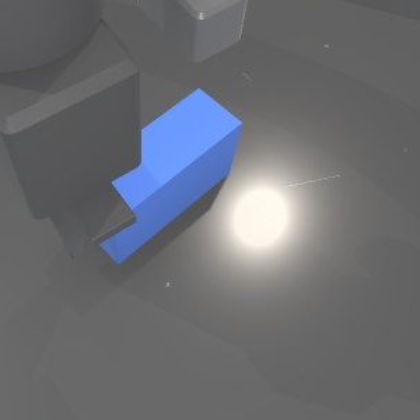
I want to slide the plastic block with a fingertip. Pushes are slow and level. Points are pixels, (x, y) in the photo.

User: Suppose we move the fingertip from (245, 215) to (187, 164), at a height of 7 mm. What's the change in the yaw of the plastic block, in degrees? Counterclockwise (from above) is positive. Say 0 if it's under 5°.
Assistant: 32
